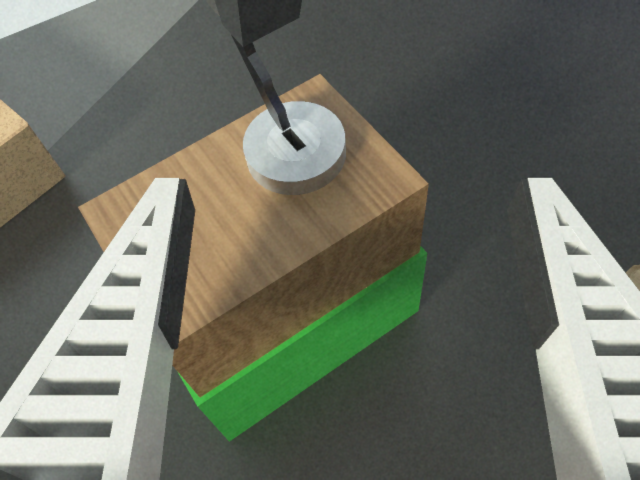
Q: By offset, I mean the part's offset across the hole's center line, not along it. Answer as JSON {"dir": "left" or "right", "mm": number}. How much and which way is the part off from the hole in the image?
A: {"dir": "left", "mm": 1.4}
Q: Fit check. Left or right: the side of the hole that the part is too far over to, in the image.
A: Left
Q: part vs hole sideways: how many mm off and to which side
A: 1.4 mm, left
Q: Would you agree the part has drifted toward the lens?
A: No
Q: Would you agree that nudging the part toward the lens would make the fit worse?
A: No
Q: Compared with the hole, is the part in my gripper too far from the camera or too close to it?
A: It's too far from the camera.
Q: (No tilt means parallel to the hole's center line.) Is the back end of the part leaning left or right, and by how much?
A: Left, 13°
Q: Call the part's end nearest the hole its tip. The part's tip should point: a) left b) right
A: a
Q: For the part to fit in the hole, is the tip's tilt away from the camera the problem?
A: No
